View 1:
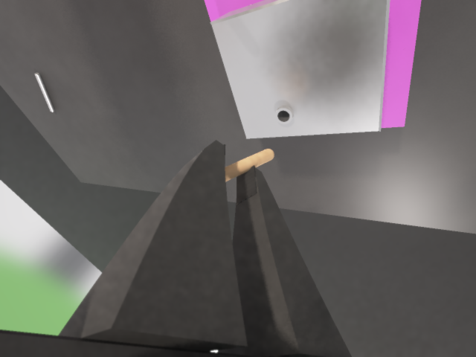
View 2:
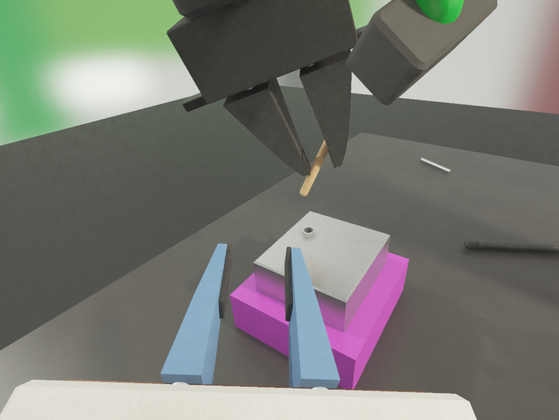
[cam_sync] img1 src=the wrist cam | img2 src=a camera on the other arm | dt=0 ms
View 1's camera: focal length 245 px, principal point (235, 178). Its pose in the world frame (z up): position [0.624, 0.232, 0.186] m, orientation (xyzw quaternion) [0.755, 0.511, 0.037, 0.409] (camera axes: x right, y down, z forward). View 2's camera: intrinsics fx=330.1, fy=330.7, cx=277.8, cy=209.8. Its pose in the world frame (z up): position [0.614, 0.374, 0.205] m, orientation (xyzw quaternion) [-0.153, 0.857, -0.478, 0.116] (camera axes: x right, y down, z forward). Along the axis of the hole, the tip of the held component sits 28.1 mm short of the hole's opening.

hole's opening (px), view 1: (283, 116)
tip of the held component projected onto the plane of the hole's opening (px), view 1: (285, 124)
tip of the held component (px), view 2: (302, 195)
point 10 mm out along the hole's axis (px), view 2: (308, 218)
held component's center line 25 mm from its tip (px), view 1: (233, 170)
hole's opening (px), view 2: (308, 230)
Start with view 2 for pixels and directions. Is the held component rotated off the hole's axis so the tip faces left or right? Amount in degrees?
left, 26 deg
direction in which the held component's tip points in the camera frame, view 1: [0.77, -0.37, 0.53]
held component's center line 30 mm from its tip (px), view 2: (320, 157)
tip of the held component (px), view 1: (272, 152)
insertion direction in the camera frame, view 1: [0.36, -0.66, 0.66]
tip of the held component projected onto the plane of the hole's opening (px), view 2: (302, 228)
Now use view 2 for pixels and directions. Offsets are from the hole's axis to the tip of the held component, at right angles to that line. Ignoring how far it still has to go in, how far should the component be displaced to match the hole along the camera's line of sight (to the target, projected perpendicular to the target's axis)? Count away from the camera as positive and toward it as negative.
-2.4 mm
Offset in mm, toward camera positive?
-2.4 mm
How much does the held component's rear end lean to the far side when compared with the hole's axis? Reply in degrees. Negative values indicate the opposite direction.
15
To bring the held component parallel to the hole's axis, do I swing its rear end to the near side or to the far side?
near side
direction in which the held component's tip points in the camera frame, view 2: [-0.41, 0.87, 0.28]
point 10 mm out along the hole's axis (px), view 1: (279, 125)
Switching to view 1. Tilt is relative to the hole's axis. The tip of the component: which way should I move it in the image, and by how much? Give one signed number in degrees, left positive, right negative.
30°
